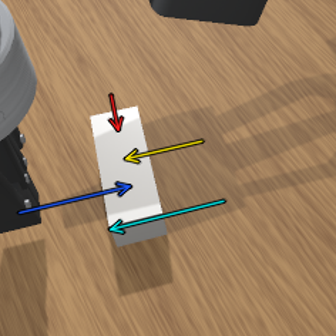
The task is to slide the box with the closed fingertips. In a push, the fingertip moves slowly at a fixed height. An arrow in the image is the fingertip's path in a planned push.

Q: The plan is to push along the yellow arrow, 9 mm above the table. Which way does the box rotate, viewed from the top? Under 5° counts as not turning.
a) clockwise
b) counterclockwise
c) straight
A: b
